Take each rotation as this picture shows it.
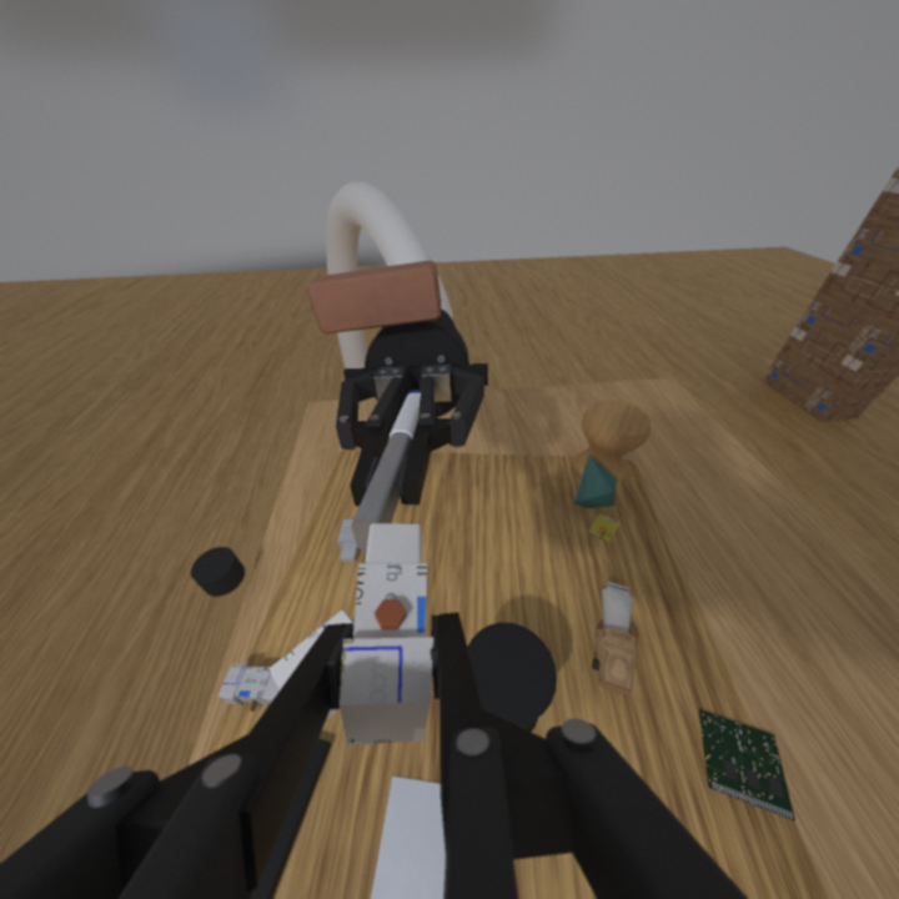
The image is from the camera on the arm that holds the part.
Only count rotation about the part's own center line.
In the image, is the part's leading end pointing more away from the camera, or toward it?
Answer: away
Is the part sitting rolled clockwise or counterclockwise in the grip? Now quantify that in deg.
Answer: clockwise, 8 degrees
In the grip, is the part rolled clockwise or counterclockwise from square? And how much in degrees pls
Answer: clockwise, 8 degrees
